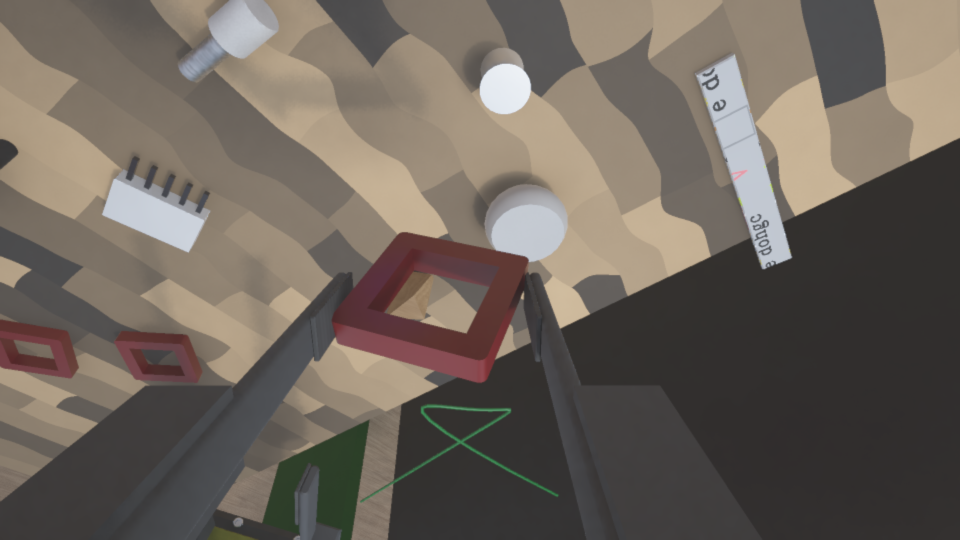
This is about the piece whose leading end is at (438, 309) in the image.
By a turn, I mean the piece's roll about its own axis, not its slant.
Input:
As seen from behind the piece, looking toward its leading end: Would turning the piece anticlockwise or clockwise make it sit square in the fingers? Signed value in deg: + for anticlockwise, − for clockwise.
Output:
18.9

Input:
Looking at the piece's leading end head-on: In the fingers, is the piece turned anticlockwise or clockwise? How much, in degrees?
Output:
18.9° anticlockwise

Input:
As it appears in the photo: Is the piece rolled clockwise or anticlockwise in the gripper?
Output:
Clockwise
